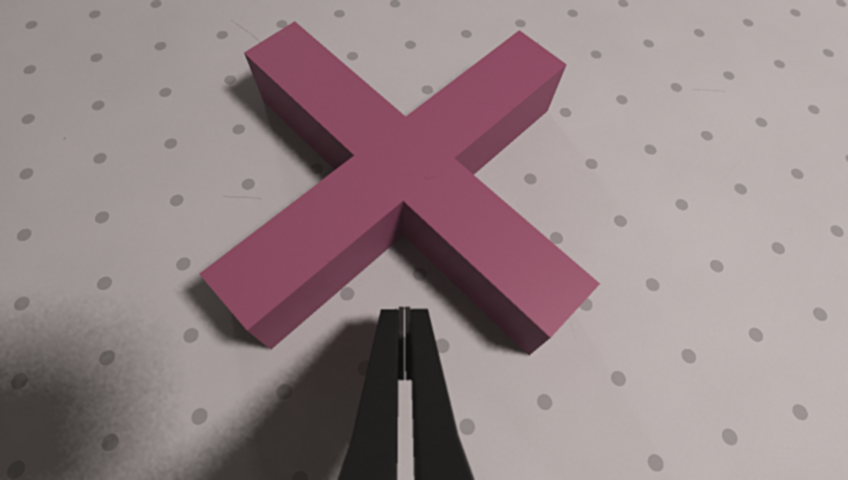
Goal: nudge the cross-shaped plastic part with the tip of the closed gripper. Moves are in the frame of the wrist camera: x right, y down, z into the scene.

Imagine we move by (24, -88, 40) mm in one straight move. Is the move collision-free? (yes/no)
no

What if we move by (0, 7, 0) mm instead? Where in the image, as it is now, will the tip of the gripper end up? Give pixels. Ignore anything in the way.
(404, 353)
